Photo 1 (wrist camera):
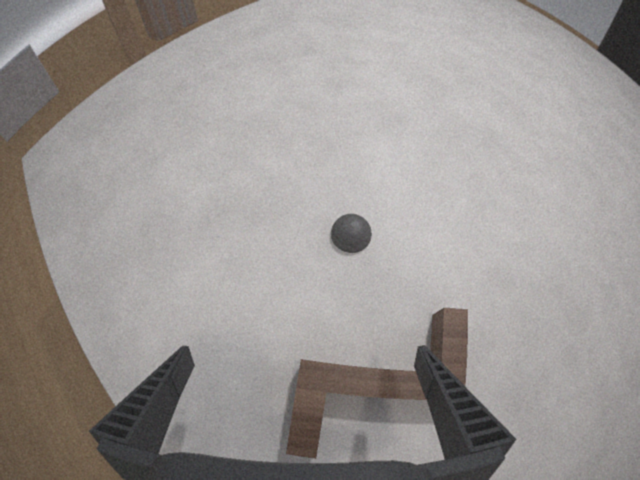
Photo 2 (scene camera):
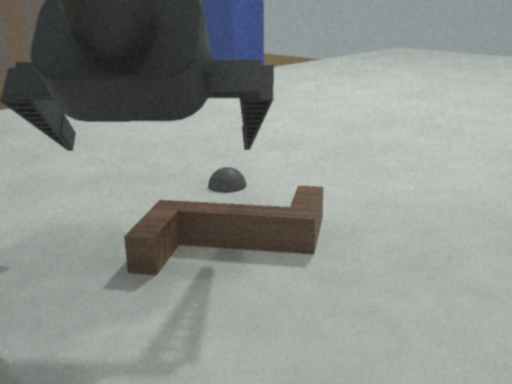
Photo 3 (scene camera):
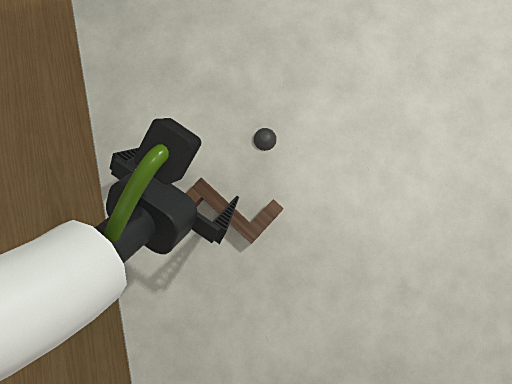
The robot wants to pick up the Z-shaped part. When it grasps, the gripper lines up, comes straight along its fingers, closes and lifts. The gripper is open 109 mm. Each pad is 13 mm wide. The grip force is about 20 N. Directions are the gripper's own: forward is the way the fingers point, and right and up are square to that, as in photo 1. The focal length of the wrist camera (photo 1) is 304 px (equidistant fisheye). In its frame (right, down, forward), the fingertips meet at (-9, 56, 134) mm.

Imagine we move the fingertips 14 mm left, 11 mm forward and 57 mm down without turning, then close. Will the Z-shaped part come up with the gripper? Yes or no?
Yes

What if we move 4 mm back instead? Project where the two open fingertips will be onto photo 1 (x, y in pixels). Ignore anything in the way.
(189, 361) and (417, 361)

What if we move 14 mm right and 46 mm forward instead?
(238, 309) and (417, 305)
